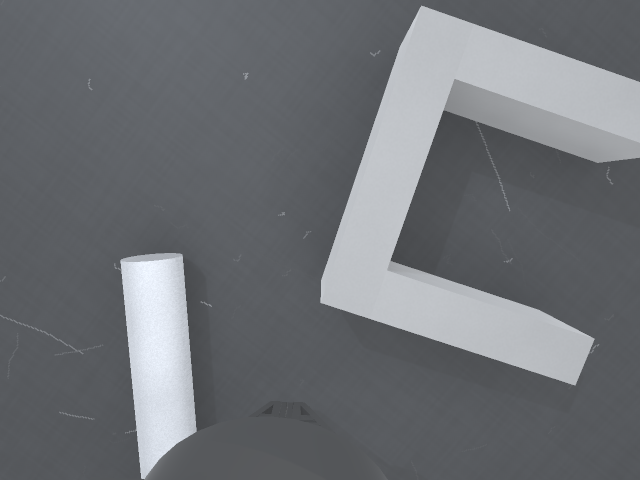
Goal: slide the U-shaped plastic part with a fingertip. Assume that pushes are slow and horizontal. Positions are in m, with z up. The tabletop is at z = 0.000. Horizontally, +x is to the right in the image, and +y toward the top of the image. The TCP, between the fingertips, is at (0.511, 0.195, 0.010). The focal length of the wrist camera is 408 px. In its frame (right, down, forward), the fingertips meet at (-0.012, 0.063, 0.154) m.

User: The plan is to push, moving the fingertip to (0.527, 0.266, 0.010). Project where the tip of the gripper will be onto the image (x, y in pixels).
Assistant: (330, 218)

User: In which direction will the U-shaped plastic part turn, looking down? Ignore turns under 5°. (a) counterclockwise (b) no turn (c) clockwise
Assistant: c

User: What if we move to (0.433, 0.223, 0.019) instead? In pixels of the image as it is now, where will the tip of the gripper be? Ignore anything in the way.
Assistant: (62, 342)

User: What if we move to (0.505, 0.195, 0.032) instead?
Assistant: (263, 441)

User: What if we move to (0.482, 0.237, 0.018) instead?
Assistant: (202, 301)

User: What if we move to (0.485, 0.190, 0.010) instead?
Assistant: (220, 419)

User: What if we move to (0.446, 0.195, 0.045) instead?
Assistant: (58, 467)

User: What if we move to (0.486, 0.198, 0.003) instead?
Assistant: (226, 388)
